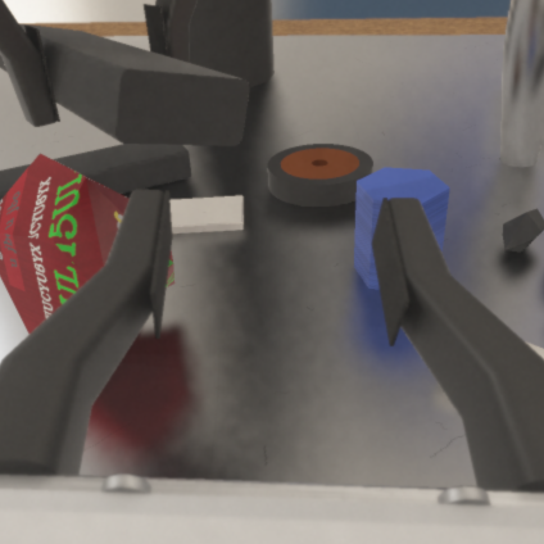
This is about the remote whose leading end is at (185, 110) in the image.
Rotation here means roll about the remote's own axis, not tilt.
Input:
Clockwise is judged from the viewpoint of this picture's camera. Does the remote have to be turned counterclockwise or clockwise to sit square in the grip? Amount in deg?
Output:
counterclockwise, 16°
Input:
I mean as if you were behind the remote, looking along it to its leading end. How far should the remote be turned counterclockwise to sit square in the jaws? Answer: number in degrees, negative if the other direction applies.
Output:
-16
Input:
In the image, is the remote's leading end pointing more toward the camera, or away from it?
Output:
toward
